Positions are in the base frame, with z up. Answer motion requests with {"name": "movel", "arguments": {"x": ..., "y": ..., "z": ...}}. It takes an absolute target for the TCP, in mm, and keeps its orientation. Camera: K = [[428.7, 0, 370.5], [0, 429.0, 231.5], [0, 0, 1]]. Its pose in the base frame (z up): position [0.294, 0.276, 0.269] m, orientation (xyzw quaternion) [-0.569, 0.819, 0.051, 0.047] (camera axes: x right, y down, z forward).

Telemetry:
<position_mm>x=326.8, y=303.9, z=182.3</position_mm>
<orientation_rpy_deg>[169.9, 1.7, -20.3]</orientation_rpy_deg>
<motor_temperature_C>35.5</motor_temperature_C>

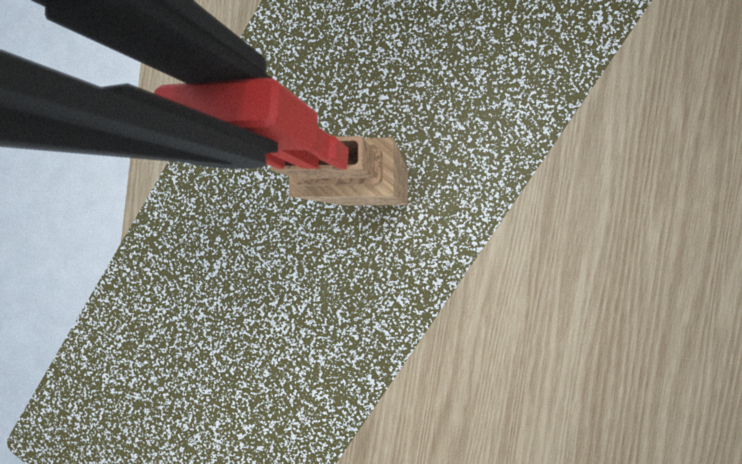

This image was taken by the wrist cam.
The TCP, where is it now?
x=326.8, y=303.9, z=182.3

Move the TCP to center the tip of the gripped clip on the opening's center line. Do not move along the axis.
{"name": "movel", "arguments": {"x": 328.8, "y": 303.2, "z": 182.3}}
